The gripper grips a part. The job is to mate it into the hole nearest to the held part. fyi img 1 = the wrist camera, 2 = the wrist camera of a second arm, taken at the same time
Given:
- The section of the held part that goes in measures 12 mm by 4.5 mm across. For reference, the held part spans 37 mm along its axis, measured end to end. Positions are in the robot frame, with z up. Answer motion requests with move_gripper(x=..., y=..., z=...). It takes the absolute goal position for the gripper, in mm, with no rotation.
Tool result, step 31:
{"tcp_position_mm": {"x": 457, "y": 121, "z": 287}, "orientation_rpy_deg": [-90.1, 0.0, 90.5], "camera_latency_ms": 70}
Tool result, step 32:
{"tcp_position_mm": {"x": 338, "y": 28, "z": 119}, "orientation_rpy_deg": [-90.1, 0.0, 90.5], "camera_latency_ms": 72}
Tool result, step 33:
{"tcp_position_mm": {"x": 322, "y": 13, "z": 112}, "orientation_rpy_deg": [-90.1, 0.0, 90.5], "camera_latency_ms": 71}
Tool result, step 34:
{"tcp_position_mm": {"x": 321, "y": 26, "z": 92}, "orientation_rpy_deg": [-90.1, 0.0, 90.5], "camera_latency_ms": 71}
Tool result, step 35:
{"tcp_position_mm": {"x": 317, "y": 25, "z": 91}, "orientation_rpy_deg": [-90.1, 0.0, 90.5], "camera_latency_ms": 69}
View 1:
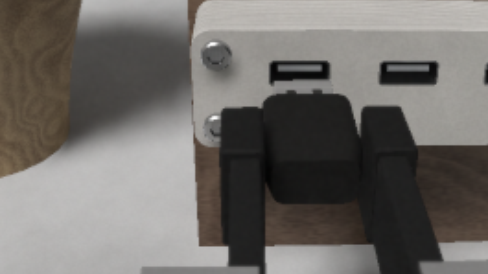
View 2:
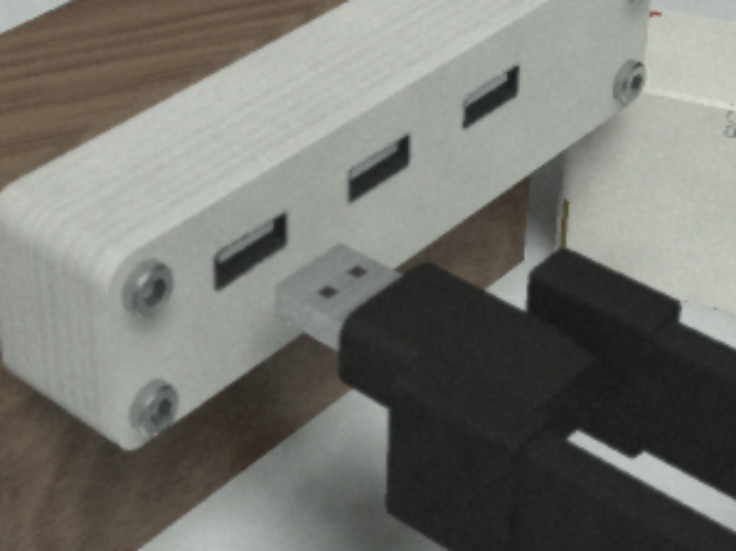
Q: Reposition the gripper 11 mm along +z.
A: move_gripper(x=317, y=25, z=102)
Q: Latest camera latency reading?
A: 69 ms
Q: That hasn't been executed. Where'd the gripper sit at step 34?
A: {"x": 321, "y": 26, "z": 92}
